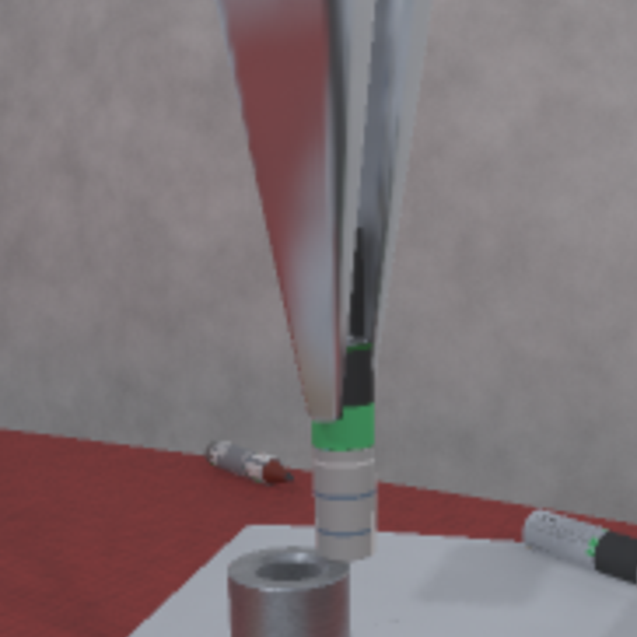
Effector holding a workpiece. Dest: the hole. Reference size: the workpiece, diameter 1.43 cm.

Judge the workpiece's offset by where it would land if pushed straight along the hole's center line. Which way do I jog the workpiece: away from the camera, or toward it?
toward

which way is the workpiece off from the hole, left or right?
right

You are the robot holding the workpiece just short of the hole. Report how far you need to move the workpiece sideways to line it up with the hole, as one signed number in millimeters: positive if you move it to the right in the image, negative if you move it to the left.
-13.4 mm

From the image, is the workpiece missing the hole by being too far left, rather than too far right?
No
